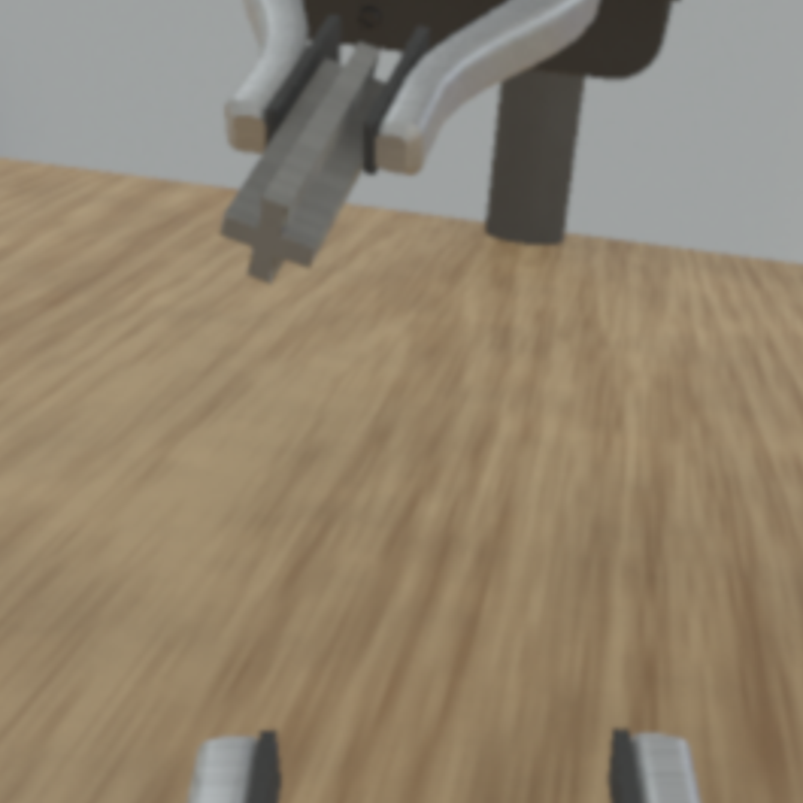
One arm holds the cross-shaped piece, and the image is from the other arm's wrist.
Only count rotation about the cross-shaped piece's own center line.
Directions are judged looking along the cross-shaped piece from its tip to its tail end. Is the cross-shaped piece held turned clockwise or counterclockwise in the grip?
Clockwise
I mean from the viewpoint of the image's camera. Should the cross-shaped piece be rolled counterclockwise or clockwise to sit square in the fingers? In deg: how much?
14.4 degrees counterclockwise
